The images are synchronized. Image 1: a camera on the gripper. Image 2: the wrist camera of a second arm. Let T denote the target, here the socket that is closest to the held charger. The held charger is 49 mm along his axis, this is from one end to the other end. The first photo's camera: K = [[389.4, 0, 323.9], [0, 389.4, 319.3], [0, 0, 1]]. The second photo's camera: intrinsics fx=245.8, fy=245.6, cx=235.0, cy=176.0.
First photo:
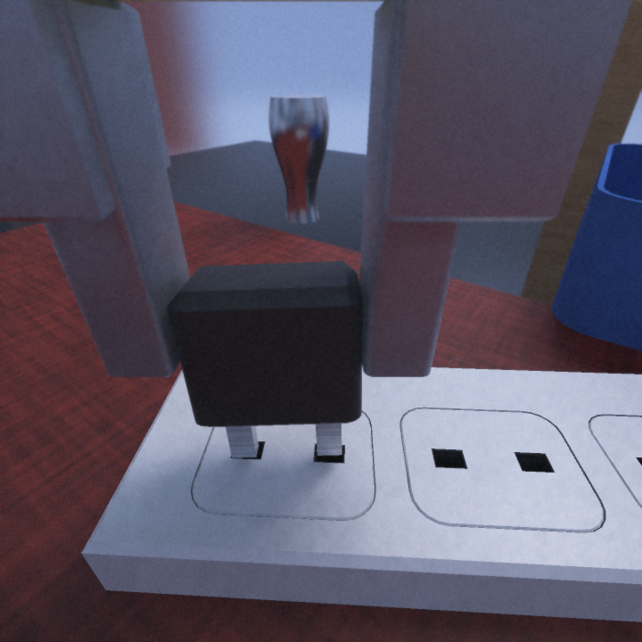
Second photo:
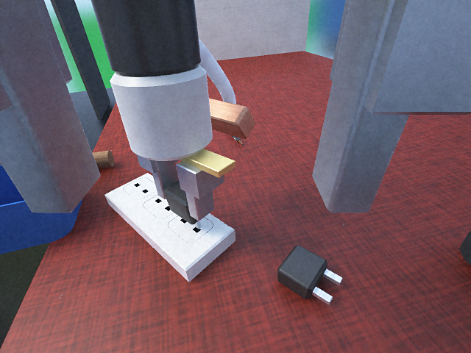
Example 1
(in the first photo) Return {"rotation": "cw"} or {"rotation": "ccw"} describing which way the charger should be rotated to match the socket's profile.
{"rotation": "cw"}

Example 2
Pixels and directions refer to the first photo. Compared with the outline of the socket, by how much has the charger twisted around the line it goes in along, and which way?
Anticlockwise, 3°.

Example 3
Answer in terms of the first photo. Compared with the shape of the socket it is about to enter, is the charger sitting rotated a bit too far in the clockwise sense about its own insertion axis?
No

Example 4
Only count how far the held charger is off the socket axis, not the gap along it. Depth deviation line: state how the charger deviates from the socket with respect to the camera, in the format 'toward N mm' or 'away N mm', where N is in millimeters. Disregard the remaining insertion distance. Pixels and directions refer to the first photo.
toward 2 mm

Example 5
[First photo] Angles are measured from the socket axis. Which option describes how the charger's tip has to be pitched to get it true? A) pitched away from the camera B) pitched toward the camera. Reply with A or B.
A

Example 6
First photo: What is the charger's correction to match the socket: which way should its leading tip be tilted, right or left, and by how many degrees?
Left, 2 degrees

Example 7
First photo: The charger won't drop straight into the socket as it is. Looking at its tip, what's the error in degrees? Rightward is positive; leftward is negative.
+2°

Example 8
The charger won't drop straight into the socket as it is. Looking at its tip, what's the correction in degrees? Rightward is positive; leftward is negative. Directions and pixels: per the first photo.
-2°
